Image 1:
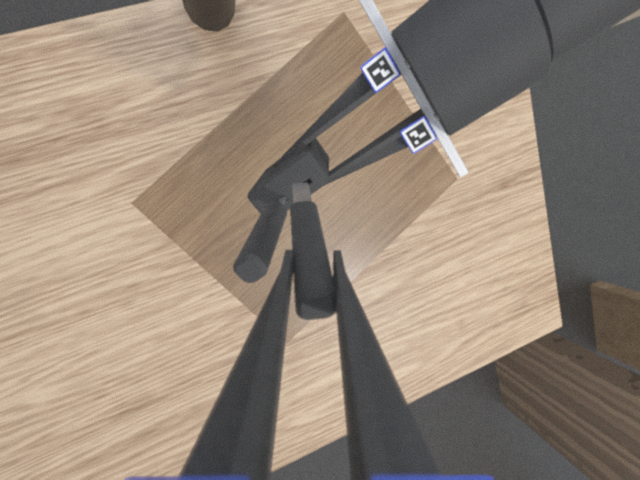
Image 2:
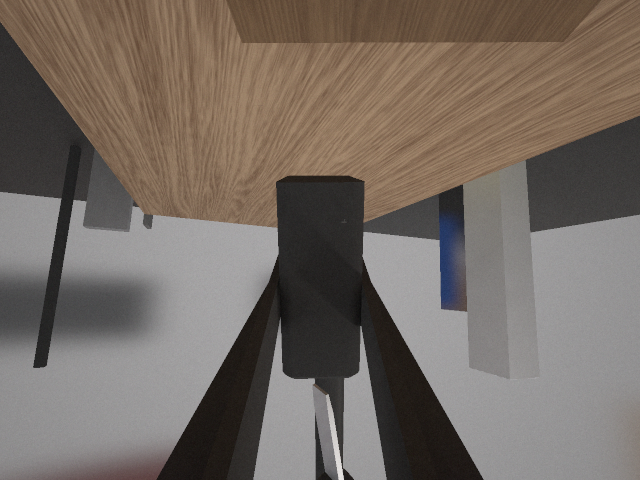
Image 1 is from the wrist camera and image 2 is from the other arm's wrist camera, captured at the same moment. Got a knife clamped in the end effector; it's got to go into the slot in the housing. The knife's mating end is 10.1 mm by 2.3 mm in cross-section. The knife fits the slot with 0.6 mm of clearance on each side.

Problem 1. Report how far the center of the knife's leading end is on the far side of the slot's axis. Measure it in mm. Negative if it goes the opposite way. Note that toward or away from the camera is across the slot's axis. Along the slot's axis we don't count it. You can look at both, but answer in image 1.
-4

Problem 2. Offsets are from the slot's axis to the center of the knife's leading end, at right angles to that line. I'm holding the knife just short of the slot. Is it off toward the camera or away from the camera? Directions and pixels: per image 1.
It's off toward the camera.

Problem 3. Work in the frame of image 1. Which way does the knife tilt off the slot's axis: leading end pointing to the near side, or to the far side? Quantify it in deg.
2° to the near side

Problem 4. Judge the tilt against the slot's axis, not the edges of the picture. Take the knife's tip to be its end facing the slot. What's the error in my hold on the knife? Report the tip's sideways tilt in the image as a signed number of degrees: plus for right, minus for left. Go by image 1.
-9°

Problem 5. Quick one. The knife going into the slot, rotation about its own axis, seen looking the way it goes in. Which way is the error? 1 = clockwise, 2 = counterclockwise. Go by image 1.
1

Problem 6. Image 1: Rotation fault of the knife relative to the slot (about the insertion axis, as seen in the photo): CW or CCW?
CW
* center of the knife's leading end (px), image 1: (300, 183)
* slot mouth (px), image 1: (304, 185)
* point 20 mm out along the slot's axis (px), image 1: (301, 194)
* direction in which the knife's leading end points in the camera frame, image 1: [-0.10, -0.51, 0.85]
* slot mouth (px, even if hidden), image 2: (332, 355)
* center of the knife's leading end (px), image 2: (320, 389)
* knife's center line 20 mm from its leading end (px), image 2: (327, 435)
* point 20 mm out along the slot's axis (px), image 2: (331, 400)
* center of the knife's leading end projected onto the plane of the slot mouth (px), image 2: (320, 358)
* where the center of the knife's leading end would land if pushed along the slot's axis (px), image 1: (302, 178)
